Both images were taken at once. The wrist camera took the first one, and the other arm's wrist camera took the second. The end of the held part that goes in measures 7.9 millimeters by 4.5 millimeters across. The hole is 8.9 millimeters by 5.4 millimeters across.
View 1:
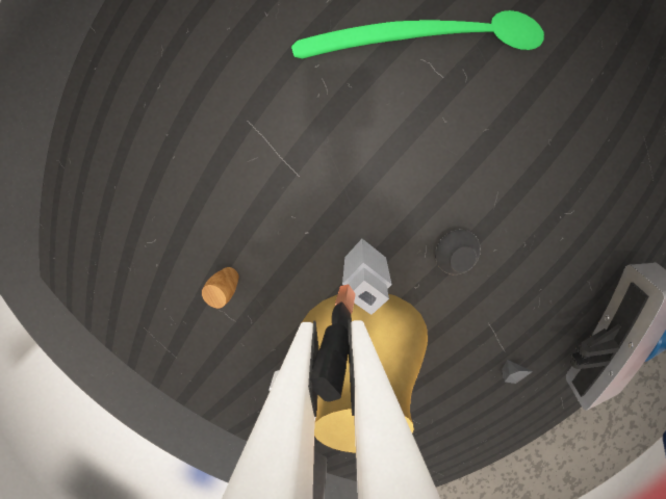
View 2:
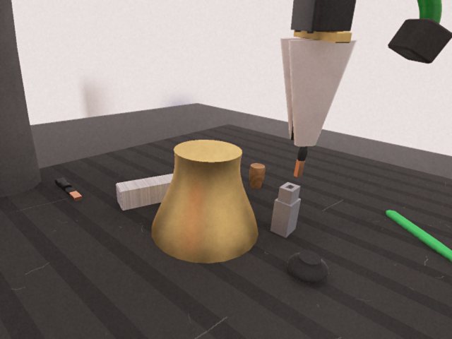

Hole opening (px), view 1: (368, 298)
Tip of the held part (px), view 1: (348, 291)
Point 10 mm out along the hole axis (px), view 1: (368, 310)
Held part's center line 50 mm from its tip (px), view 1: (330, 367)
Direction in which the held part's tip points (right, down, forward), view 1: [0.16, -0.34, 0.93]
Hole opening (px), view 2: (290, 186)
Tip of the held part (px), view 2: (297, 176)
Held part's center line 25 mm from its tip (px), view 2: (303, 150)
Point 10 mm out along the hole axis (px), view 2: (291, 176)
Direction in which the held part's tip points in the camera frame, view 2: [-0.12, 0.94, 0.32]
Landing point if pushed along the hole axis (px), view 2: (296, 182)
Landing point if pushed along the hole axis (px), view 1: (348, 283)
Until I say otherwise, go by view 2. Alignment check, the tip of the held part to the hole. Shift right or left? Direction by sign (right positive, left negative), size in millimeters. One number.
-5.3
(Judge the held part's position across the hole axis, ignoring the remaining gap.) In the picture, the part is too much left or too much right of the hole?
Too much right
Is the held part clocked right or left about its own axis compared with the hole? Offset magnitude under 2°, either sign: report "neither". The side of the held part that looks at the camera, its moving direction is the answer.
Left
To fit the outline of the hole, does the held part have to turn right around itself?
Yes
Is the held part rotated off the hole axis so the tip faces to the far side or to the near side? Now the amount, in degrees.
Near side, 5.5°
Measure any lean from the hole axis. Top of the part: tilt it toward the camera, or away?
Toward
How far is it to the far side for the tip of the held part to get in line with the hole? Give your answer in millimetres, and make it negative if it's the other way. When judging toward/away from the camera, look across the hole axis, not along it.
-11.7
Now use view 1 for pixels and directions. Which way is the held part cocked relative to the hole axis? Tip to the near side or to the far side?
Far side
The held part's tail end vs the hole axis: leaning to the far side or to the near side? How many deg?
Near side, 3.8°
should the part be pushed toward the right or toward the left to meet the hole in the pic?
toward the right
